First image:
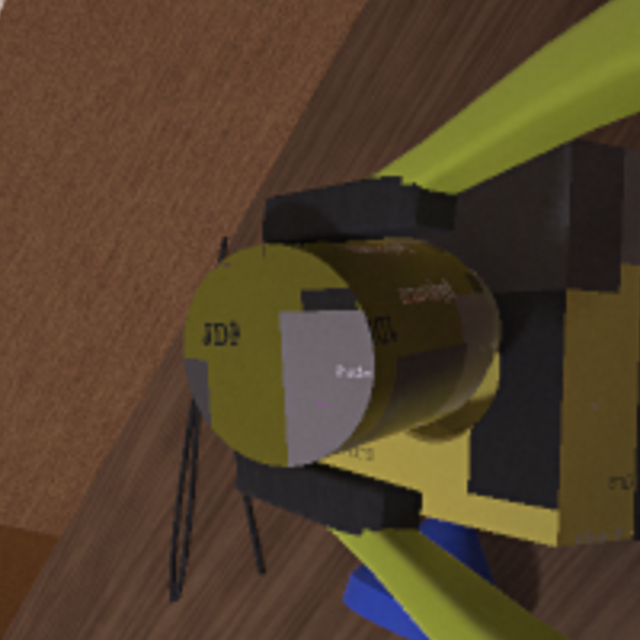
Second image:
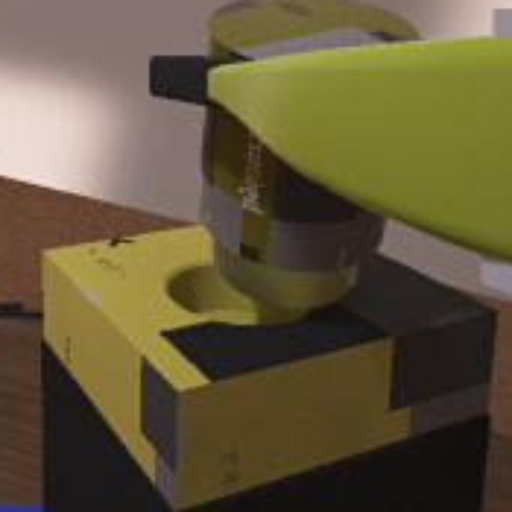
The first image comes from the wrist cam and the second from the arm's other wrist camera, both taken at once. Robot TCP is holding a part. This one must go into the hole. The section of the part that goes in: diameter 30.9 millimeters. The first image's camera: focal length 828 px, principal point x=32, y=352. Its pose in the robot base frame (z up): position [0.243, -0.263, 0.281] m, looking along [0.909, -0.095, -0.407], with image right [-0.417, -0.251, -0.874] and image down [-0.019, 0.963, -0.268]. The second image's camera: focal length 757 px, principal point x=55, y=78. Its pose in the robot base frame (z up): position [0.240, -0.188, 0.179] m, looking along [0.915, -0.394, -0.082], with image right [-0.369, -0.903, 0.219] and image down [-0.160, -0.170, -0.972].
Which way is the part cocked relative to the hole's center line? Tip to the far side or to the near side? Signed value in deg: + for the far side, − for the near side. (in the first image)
14
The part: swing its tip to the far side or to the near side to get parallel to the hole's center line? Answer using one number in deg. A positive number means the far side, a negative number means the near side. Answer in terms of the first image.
-14
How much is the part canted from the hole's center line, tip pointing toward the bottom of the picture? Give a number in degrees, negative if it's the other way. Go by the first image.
-7
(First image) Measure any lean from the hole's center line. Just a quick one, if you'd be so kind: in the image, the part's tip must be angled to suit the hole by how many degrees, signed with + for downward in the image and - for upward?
+7°
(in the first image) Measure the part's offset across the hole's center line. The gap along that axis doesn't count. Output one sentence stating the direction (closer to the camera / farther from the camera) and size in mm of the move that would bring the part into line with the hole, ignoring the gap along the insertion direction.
Move it 4 mm farther from the camera.
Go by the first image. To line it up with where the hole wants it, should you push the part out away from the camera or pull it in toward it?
Push out
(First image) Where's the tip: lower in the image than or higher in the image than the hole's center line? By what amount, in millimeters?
higher, 9 mm
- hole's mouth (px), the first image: x=430, y=367
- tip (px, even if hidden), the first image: x=426, y=326
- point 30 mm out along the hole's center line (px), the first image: x=327, y=364
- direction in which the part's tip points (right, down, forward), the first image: [0.78, -0.11, 0.62]
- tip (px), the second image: x=282, y=262
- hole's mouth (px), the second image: x=238, y=288
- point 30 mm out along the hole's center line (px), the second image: x=243, y=159
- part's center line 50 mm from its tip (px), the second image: x=306, y=57
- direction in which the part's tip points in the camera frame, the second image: [0.04, 0.90, 0.44]
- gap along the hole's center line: 6 mm
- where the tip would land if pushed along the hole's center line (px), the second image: x=281, y=289
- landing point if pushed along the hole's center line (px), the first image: x=447, y=328
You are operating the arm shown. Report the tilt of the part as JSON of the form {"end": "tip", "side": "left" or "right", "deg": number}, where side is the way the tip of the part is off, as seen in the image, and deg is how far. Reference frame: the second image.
{"end": "tip", "side": "left", "deg": 2}
